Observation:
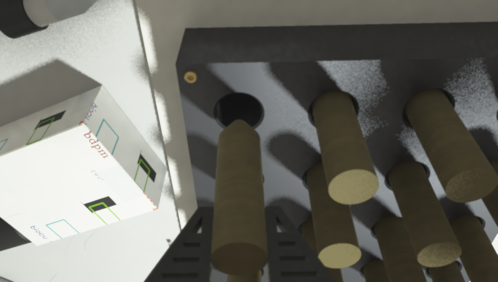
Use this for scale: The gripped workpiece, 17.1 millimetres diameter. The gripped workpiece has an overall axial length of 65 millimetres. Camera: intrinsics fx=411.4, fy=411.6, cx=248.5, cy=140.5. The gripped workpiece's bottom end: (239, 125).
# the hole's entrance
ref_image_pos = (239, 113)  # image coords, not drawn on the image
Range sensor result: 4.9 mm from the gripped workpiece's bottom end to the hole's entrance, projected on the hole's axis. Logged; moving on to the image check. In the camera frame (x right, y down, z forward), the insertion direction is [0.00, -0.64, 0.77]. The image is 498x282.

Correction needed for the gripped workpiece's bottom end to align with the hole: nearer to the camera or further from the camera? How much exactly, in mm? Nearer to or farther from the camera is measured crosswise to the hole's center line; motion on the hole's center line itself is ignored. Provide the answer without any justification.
3 mm nearer
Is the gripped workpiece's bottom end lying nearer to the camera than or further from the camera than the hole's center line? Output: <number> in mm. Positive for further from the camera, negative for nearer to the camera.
3
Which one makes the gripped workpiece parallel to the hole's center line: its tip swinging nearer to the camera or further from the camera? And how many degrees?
0.1° nearer
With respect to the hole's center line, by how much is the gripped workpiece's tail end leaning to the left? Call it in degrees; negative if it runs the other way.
-1.1
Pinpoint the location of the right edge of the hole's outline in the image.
(262, 114)
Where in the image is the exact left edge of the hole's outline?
(215, 112)
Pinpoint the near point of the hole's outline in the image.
(239, 94)
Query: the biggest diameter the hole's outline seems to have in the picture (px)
46
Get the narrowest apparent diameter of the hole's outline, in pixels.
37
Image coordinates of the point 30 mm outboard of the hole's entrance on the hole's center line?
(237, 161)
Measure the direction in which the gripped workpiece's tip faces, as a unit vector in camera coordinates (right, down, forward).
[-0.02, -0.64, 0.77]
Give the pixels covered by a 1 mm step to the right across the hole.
2.4
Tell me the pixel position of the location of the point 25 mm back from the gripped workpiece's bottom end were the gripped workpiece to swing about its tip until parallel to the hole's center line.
(237, 166)
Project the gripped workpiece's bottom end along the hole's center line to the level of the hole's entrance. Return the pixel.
(239, 118)
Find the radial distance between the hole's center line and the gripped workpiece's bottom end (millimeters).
3
